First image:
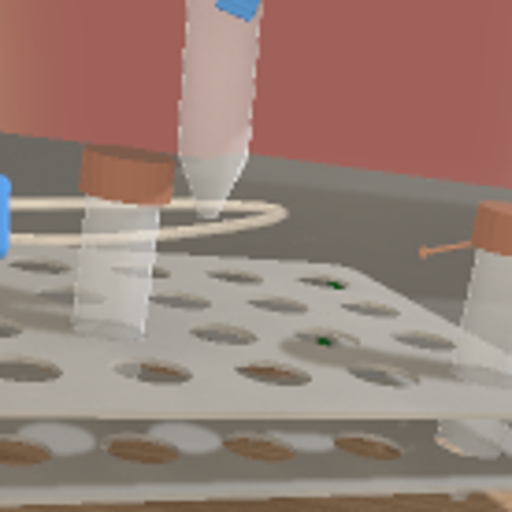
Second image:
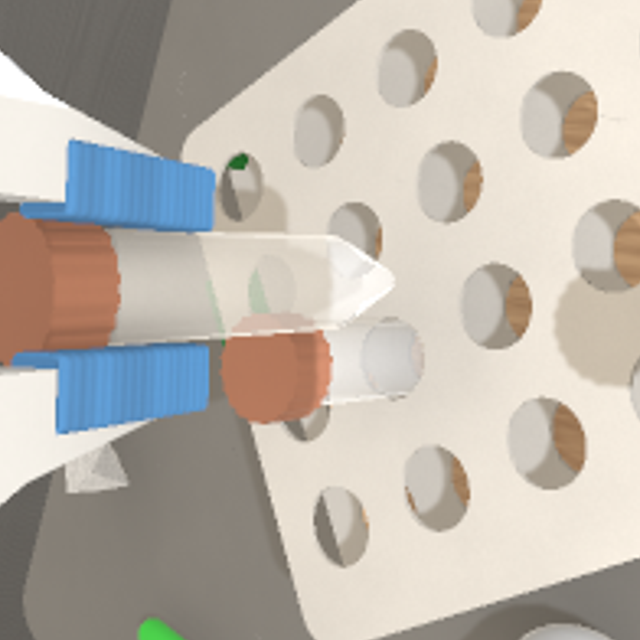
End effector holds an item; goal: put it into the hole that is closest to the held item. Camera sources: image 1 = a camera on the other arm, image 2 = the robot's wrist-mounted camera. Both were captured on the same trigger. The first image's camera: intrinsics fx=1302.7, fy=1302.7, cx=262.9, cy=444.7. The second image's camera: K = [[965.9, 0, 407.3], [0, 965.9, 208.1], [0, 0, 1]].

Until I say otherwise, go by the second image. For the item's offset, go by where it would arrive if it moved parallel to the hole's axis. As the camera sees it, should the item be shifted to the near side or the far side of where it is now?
the near side
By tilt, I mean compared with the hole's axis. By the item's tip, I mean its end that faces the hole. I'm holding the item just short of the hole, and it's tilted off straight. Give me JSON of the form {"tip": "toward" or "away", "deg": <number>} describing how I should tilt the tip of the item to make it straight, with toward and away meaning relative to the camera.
{"tip": "away", "deg": 4}
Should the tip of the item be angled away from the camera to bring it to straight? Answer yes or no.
yes
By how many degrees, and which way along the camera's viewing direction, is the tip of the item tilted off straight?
4° toward the camera
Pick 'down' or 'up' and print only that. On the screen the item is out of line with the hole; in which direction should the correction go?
down
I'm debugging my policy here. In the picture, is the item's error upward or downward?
Upward
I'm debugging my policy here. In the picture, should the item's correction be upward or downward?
Downward
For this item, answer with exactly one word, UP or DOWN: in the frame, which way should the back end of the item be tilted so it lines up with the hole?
UP
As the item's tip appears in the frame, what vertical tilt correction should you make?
Tip tilted down
